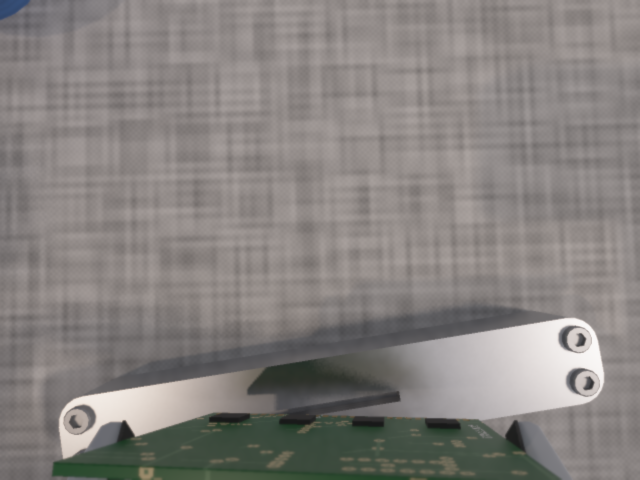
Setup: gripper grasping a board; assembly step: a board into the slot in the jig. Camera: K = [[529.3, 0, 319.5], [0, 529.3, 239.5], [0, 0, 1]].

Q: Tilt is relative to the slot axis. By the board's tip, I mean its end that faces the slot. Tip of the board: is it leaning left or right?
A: Right.

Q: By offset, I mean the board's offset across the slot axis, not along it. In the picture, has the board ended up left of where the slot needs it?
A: No

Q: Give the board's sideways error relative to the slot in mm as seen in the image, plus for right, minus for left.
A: +14 mm

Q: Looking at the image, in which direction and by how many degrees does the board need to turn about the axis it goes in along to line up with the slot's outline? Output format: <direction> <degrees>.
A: counterclockwise 9

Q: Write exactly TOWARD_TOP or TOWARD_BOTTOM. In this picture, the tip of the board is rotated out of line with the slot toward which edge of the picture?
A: TOWARD_BOTTOM

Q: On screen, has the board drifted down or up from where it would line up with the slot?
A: Up
